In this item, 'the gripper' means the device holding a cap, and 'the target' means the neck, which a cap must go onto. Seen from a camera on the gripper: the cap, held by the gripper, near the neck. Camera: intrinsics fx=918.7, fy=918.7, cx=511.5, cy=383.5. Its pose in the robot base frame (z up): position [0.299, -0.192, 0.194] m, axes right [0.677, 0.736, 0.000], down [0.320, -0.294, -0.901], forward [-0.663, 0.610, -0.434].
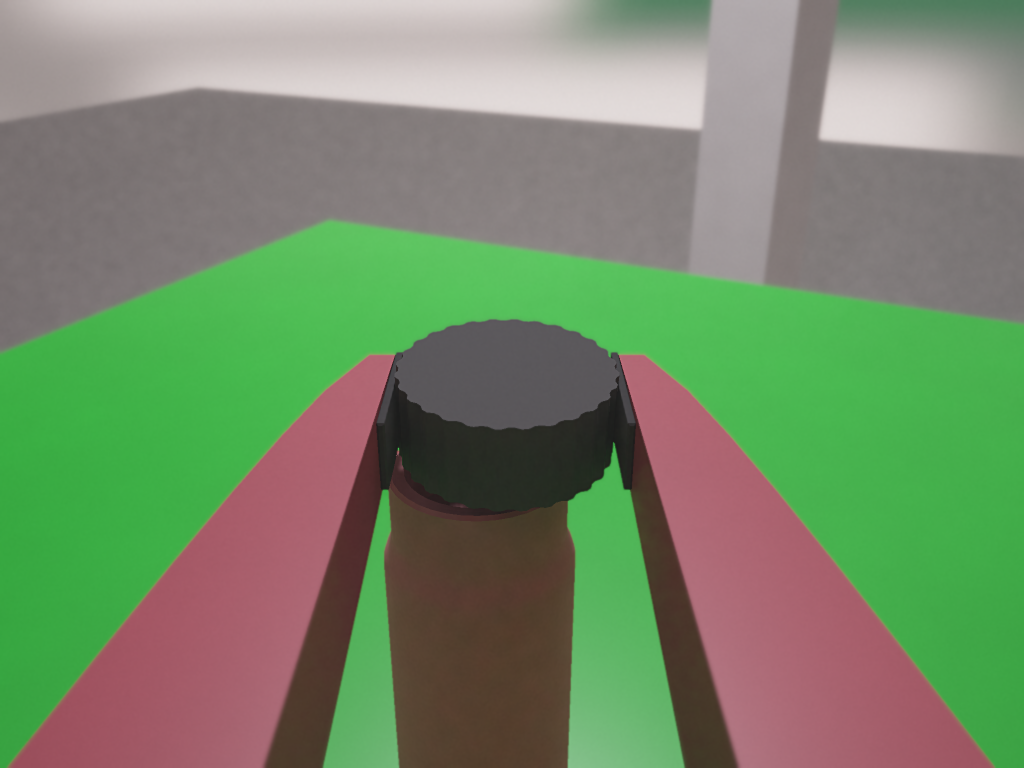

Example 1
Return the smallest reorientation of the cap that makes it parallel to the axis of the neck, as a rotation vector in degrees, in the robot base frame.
[-3, -4, 0]
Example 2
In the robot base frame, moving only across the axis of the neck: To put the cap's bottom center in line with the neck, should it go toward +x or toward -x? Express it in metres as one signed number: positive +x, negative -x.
-0.0035
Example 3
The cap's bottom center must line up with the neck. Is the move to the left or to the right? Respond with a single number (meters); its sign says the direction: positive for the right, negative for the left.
-0.0049
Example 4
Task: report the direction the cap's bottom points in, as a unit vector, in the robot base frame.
[-0.07, 0.04, -1.00]
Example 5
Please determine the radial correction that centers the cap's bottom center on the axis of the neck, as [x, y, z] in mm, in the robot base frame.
[-3.5, -3.5, 0.0]
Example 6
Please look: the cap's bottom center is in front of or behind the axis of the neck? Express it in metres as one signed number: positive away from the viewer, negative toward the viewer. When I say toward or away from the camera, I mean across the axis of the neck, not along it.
-0.0003
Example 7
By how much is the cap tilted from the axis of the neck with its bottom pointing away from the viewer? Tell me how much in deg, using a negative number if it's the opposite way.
4.6
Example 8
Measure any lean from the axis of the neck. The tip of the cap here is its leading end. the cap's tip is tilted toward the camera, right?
no
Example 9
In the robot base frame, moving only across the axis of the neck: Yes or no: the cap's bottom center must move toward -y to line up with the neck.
yes
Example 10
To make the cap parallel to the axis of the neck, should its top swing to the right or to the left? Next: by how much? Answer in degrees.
0.7° left
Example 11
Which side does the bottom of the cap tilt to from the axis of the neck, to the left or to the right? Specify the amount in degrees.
0.7° left
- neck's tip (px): (478, 466)
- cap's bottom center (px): (506, 445)
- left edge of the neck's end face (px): (391, 467)
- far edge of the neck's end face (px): (479, 425)
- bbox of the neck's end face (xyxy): [390, 425, 565, 515]
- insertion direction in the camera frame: [0.00, 0.90, 0.43]
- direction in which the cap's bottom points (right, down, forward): [-0.01, 0.86, 0.51]
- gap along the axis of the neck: 0.0045 m
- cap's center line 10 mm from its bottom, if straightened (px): (505, 394)
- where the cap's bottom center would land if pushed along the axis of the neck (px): (506, 467)
